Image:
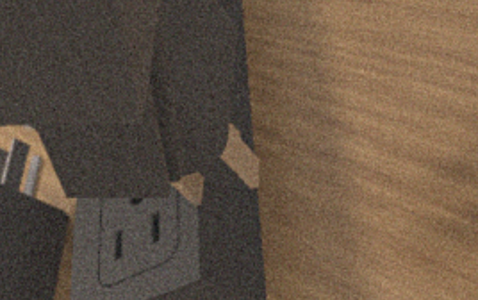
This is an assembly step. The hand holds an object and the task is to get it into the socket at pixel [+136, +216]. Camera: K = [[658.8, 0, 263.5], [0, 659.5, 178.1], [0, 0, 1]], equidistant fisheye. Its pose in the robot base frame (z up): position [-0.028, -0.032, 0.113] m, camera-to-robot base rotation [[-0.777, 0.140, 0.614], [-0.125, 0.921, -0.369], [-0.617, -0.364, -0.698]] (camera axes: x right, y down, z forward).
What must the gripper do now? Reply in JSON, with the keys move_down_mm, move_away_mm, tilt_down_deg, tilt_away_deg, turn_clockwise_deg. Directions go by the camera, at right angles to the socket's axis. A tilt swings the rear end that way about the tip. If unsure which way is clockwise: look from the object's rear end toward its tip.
{"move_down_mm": 19.0, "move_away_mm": 26.7, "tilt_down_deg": 12, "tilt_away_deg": 2, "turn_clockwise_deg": -2}
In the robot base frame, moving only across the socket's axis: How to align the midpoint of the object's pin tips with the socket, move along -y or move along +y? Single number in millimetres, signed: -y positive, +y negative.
-6.0
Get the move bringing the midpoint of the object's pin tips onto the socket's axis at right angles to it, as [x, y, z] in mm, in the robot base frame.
[32.3, 6.0, 0.0]
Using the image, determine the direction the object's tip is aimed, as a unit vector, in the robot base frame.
[0.12, 0.18, -0.98]
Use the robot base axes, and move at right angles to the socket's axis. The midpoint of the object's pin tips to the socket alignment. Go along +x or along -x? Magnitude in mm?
+x, 32.3 mm
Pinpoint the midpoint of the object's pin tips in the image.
[229, 163]
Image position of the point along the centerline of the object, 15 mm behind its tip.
[187, 118]
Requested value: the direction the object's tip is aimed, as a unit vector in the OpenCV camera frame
[0.49, 0.54, 0.69]
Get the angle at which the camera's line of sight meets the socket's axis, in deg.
54°
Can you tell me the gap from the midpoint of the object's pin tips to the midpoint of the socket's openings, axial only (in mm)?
4.8 mm
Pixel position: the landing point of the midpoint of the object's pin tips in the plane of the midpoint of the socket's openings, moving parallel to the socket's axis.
[244, 172]
